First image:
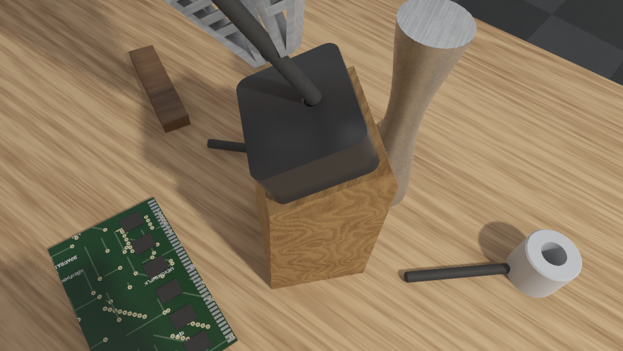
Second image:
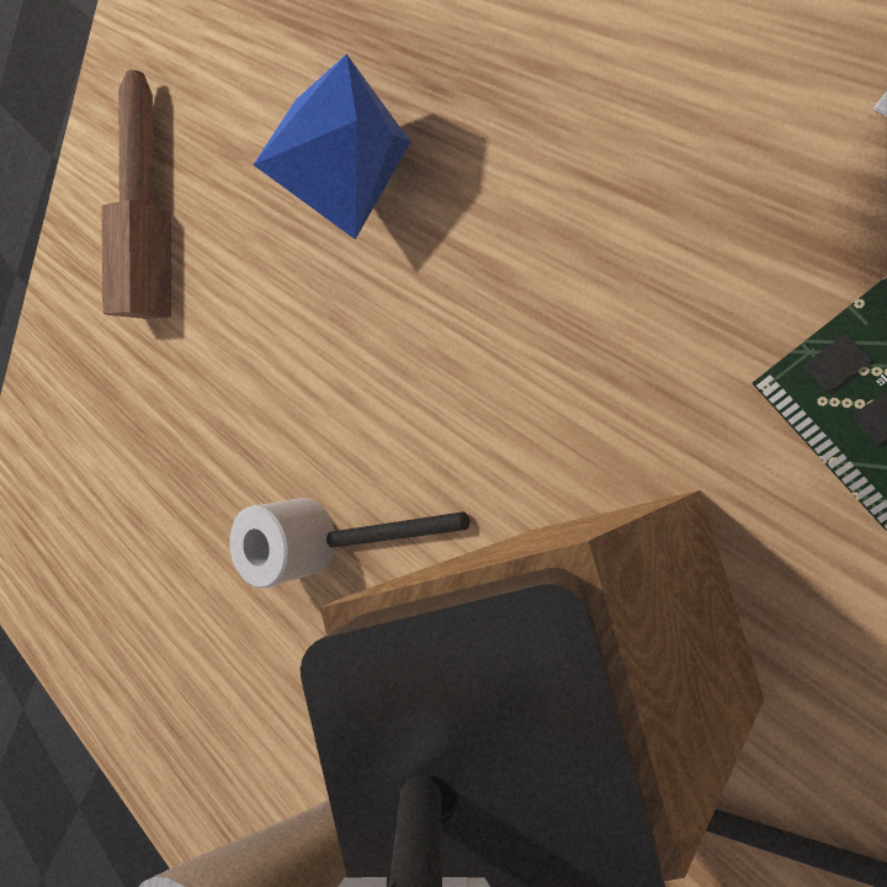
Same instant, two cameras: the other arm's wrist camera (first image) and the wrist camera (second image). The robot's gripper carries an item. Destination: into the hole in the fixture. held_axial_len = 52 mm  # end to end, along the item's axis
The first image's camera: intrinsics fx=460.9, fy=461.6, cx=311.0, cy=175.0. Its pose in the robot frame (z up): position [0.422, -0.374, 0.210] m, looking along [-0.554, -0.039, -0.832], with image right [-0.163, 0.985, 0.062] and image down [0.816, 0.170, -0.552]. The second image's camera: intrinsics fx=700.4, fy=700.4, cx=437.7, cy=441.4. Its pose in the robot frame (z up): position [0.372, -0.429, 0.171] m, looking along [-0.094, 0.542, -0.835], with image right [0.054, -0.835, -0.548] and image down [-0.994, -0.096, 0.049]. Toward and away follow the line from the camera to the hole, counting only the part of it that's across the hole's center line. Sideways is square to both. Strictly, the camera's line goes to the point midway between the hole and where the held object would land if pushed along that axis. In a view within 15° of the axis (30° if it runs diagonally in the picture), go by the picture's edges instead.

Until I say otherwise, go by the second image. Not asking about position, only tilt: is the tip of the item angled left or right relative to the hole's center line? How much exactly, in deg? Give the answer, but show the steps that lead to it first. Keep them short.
Tip at (420, 795)
10 mm back along its center line: (418, 833)
If it were straight, that would be at (401, 833)
The difference has a component of 15.5 px right
At about 9.05 px/mm, that's 15.5 / 9.05 = 1.7 mm
Its tail end leans asin(1.7 / 10) = 10° that way, so its tip points left
Answer: left, 10 degrees

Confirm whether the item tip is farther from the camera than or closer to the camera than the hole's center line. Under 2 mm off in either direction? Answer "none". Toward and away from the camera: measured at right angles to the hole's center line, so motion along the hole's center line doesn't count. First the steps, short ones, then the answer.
The second image: tip at (420, 795), hole at (434, 802)
The first image: tip at (315, 99), hole at (311, 98)
Let g be the gap along the axis, d the offset away from the second image's camera, and s the offset to the right in the second image
s ≈ -1.9 mm
In the second image it looks 0.0 mm out along the axis: 0.44 g + 0.9 d + 0.02 s = 0.0
In the first image it looks -0.8 mm out along the axis: 0.67 g + 0.47 d + 0.57 s = -0.8
Solving: g = 0.6 mm, d = -0.3 mm
Answer: none

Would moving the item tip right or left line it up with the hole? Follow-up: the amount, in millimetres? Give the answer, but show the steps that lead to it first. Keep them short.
Tip at (420, 795), hole at (434, 802)
Gap along the axis ≈ 0.5 mm
Pushed straight in, it lands at (421, 793)
Its miss has a component of 15.4 px left
Scale that way ≈ 8.01 px/mm
Offset = 15.4 / 8.01 = 1.9 mm
Answer: right, 1.9 mm

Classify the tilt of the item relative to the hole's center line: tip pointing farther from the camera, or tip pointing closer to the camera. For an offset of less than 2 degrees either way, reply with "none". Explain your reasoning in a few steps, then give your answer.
Tip at (420, 795)
10 mm back along its center line: (418, 833)
If it were straight, that would be at (401, 833)
The difference has a component of 7.6 px closer to the camera
At about 8.7 px/mm, that's 7.6 / 8.7 = 0.9 mm
Its tail end leans asin(0.9 / 10) = 5° that way, so its tip points farther from the camera
Answer: farther
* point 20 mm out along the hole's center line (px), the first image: (288, 57)
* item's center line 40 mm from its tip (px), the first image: (238, 14)
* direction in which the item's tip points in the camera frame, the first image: [0.50, 0.42, 0.76]
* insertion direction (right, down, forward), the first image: [0.33, 0.45, 0.83]
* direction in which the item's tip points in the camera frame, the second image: [0.00, 0.07, 1.00]
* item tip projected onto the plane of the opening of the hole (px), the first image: (315, 100)

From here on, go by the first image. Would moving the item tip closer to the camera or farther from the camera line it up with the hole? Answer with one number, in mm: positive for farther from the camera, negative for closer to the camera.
1.6

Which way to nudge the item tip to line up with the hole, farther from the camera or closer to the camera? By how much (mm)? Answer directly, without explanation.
farther, 1.6 mm
